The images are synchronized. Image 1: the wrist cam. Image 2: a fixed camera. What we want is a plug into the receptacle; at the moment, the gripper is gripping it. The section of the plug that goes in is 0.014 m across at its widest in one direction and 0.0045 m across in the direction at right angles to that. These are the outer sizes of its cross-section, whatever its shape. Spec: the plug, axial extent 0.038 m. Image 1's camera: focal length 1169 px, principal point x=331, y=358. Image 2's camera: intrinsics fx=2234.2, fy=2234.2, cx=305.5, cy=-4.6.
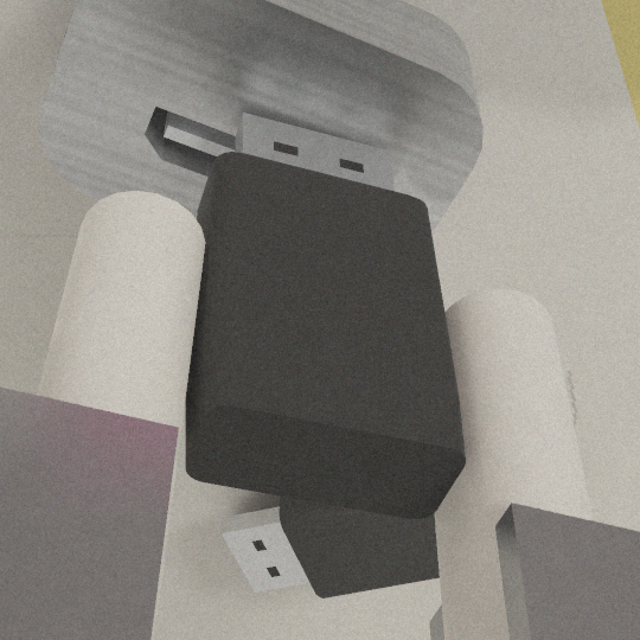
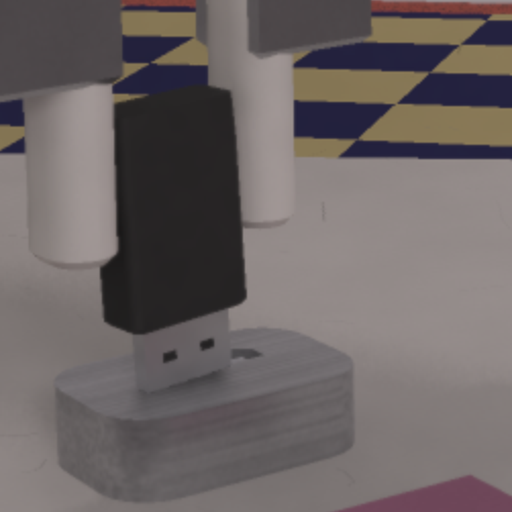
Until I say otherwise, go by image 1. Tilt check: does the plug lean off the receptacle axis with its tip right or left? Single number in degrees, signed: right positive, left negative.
-2
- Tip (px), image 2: x=180, y=376

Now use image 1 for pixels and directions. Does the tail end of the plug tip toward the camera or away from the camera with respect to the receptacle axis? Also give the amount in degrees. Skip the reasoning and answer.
Away, 1 deg

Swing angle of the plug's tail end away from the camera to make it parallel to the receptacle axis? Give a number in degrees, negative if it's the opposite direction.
-1
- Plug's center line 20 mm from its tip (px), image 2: x=170, y=233

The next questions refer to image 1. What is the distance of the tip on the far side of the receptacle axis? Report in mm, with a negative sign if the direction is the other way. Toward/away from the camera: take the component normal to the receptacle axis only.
-1.7
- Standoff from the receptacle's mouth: 0.4 mm
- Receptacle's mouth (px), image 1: x=221, y=156
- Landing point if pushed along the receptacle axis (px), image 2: x=181, y=379

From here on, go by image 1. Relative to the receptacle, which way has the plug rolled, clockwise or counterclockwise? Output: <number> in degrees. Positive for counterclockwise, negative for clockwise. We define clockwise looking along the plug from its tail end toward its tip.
6

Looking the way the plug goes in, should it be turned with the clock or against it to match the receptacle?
With it
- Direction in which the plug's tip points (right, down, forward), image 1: [-0.04, -0.70, 0.71]
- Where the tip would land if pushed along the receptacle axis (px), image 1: x=309, y=147
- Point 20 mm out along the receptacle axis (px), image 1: x=207, y=295
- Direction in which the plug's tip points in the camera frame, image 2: [0.06, 0.98, 0.18]
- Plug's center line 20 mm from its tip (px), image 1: x=317, y=292
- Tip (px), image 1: x=309, y=150
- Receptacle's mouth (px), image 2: x=209, y=360
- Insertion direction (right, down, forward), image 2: [0.02, 0.99, 0.17]
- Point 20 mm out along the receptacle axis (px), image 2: x=204, y=220

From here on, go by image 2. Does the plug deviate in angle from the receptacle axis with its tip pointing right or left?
Right

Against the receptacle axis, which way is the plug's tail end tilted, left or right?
Left

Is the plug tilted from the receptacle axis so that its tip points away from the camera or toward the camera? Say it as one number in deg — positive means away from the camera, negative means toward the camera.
1
